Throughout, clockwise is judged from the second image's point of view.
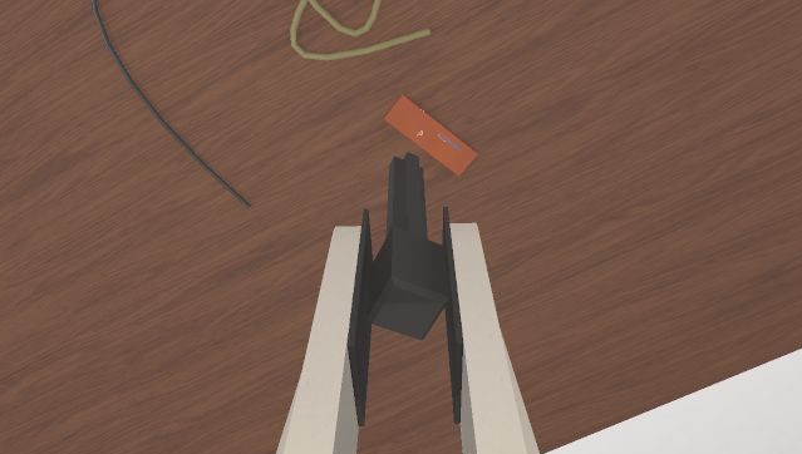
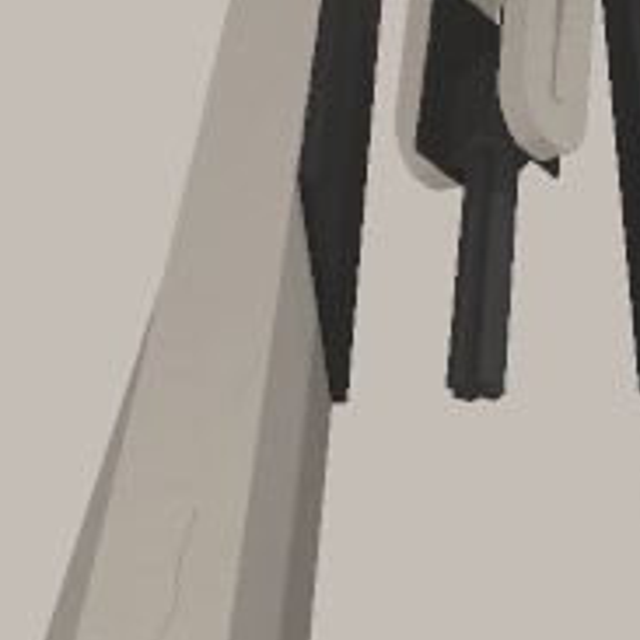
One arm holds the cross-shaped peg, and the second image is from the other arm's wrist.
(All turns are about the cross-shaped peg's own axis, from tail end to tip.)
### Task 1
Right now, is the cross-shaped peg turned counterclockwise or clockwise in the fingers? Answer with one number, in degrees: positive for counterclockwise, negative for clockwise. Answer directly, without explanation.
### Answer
27
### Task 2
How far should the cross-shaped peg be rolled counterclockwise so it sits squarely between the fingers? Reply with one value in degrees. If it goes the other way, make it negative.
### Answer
-27
